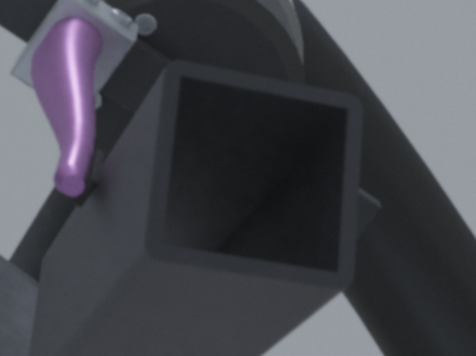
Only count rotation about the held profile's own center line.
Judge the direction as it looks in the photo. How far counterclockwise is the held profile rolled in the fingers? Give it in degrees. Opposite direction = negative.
22

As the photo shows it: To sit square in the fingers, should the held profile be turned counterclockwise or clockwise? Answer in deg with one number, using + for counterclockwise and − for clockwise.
-22

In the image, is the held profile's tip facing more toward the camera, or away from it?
toward
